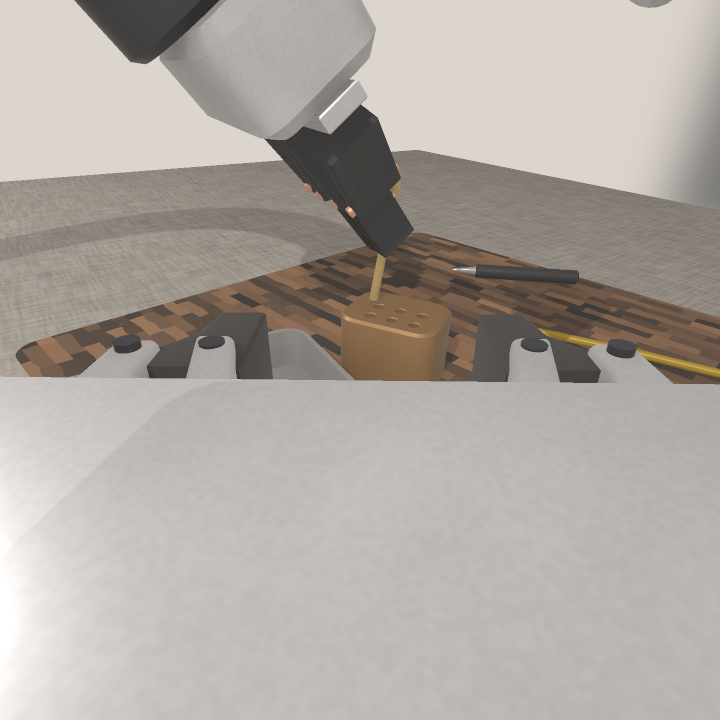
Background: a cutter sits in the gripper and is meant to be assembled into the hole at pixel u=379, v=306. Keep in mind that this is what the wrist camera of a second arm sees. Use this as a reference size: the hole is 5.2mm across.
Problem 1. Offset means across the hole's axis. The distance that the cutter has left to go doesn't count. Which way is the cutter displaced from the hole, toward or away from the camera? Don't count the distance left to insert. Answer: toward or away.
away
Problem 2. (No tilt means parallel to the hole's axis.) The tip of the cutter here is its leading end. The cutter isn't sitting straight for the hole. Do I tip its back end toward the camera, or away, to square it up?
Toward
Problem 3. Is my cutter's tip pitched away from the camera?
No.
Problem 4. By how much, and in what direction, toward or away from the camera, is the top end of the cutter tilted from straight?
5° away from the camera
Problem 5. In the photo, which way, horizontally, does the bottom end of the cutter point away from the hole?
Left
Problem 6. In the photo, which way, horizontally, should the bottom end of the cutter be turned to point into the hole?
Right
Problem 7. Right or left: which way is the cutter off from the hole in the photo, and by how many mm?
Left, 3.3 mm
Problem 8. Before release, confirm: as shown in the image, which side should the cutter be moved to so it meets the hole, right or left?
Right
